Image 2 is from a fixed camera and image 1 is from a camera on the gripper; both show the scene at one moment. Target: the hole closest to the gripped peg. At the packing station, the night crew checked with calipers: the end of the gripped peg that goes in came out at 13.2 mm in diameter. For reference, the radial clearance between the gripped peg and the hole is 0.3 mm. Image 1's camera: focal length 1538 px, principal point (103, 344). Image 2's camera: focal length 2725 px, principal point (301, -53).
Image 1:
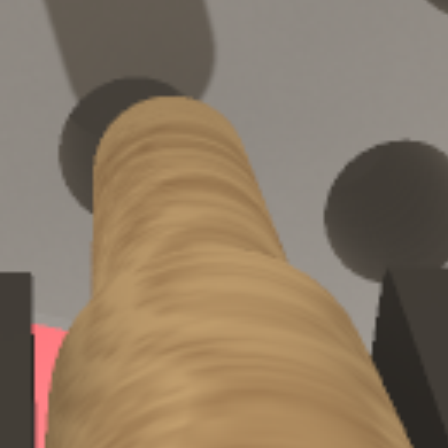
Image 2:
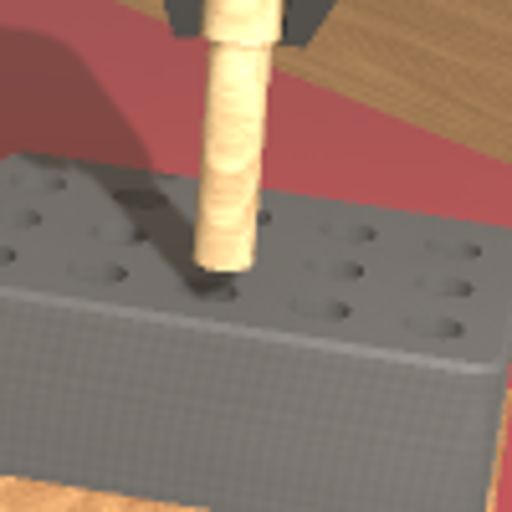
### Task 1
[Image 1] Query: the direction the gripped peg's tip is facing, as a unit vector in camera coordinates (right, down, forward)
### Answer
[0.00, -0.35, 0.94]

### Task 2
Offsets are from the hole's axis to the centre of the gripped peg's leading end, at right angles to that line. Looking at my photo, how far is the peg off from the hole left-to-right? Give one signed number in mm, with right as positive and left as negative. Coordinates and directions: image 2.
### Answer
+2.6 mm

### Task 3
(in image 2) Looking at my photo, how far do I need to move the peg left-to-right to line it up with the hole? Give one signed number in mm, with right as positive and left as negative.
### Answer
-2.6 mm

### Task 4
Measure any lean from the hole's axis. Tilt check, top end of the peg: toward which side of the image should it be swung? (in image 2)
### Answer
Right

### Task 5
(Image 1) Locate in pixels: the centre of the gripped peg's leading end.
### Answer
(170, 172)

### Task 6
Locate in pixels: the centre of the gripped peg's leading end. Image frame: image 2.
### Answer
(223, 259)

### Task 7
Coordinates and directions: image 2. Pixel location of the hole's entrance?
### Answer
(207, 289)

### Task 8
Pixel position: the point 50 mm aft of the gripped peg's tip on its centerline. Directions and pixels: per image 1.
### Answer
(208, 389)

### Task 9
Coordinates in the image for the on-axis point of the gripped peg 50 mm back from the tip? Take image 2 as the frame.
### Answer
(240, 41)

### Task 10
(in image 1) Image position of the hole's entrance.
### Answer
(134, 153)

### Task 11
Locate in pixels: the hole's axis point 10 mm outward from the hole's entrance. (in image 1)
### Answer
(141, 179)

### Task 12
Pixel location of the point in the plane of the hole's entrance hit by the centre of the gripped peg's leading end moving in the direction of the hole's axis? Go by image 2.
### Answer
(219, 290)

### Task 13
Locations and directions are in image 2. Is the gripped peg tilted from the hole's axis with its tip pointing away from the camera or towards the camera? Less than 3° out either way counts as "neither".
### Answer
neither

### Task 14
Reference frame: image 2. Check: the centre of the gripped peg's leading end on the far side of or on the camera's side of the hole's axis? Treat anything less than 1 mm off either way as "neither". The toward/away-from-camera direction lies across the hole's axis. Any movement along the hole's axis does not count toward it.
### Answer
neither

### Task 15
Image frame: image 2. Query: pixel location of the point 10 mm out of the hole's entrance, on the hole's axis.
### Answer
(212, 247)

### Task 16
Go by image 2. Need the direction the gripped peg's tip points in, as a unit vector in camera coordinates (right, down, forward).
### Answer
[-0.08, 0.96, 0.26]

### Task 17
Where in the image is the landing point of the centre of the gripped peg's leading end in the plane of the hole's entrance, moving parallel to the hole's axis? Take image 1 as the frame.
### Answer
(164, 152)
